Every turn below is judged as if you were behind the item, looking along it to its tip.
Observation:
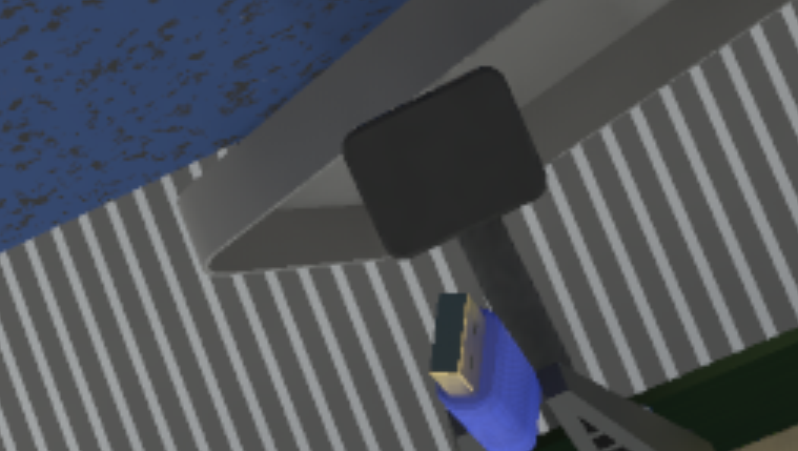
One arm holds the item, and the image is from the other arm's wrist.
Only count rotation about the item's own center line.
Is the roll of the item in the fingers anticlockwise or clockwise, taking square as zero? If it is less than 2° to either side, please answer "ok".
Anticlockwise
